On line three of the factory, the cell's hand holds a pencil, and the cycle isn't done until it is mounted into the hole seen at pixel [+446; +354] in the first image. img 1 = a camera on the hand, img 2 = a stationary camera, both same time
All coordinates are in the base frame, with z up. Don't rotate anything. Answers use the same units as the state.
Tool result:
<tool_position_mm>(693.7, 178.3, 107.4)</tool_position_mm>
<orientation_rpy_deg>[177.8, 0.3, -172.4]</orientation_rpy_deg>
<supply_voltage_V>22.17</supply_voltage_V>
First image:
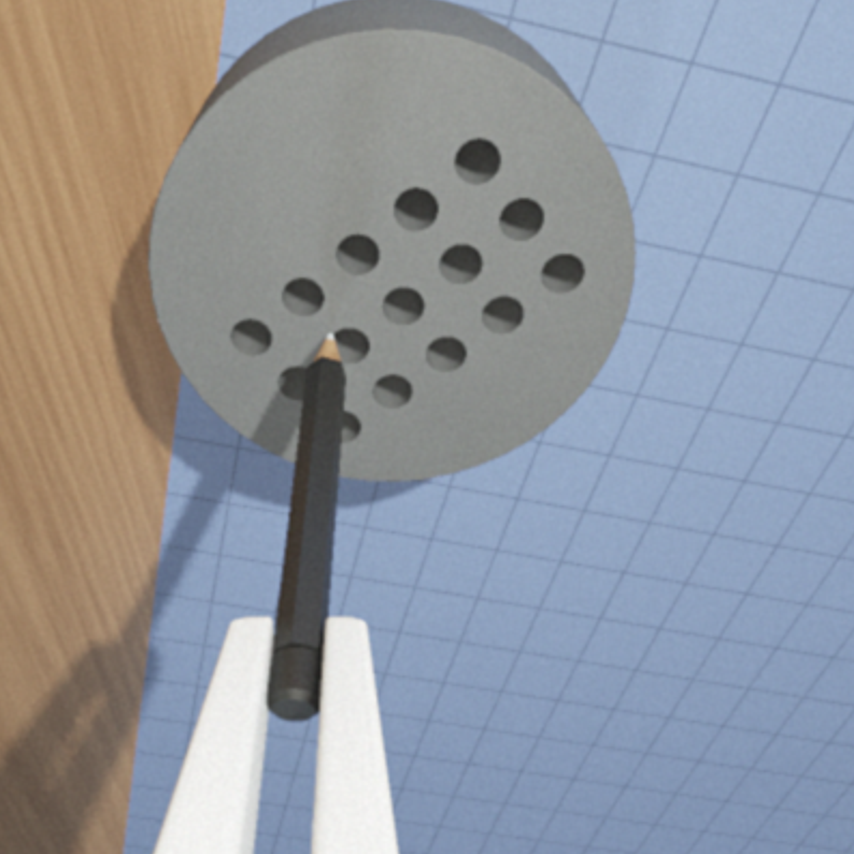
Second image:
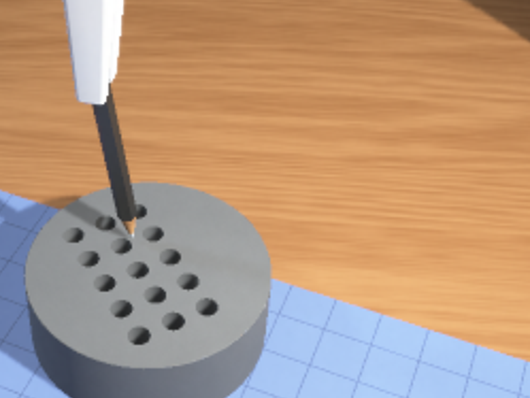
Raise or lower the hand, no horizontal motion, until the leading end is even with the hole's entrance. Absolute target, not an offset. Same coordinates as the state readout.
(693.7, 178.3, 105.5)
